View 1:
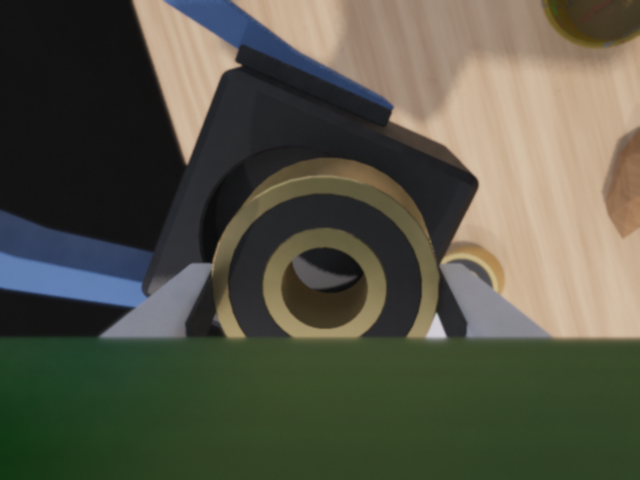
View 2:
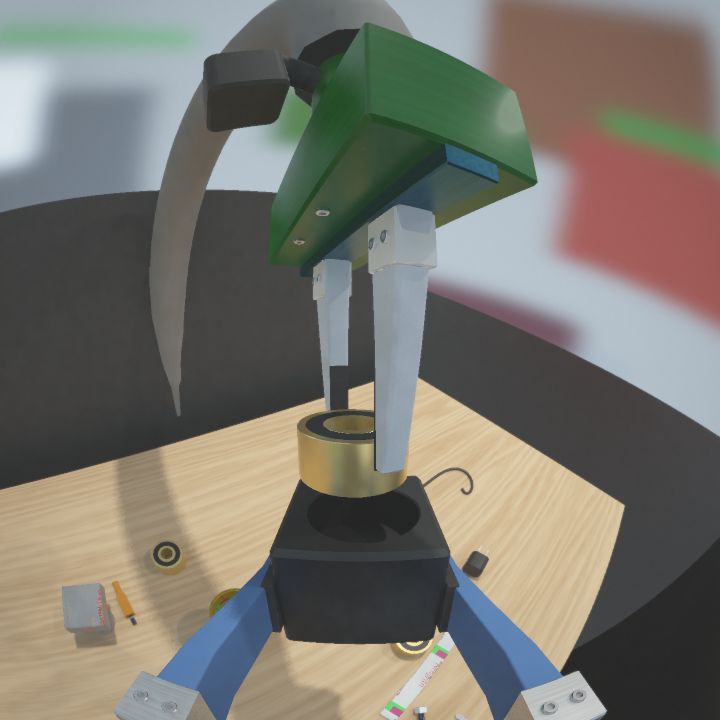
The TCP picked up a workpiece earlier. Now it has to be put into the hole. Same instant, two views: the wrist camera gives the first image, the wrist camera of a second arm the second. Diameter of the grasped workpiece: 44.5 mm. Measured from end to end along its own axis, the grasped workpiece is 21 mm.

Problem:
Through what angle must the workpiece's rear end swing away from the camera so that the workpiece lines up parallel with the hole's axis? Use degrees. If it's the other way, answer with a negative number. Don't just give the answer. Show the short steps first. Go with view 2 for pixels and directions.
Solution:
If it were straight, the workpiece would be seen about 66° from end-on
It's seen about 64° from end-on
Its rear end leans 66 - 64 = 2° nearer to the camera, so its leading end points further from the camera
Answer: +2

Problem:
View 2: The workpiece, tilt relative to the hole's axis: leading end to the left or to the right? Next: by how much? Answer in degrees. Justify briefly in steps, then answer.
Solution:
Leading end at [353, 470]
20 mm back along its center line: [353, 424]
If it were straight, that would be at [353, 424]
The difference has a component of 0.7 px to the right
At about 2.53 px/mm, that's 0.7 / 2.53 = 0.3 mm
Its rear end leans asin(0.3 / 20) = 1° that way, so its leading end points to the left
Answer: left, 1 degree

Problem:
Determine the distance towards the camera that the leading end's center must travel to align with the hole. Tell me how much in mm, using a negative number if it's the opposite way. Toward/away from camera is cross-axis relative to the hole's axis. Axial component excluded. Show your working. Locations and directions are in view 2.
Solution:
View 2: leading end at [353, 470], hole at [363, 509]
View 1: leading end at [329, 257], hole at [294, 241]
Let g be the gap along the axis, d the offset away from view 2's camera, and s the offset to the right in view 2
s ≈ -4.0 mm
In view 2 it looks 16.4 mm out along the axis: 0.86 g + 0.51 d + 0.01 s = 16.4
In view 1 it looks 8.3 mm across the axis (right is positive): 0.98 d - 0.19 s = 8.3
Solving: g = 14.6 mm, d = 7.7 mm
Answer: +7.7
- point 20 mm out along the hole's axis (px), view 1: [289, 267]
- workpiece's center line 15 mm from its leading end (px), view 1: [325, 279]
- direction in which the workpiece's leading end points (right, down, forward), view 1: [0.06, -0.28, 0.96]
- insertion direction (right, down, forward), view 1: [0.02, -0.29, 0.96]
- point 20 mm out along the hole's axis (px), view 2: [363, 465]
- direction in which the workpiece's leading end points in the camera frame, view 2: [-0.01, 0.99, 0.11]
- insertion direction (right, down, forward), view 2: [0.00, 1.00, 0.07]
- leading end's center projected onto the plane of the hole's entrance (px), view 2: [353, 500]
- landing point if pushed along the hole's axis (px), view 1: [330, 239]
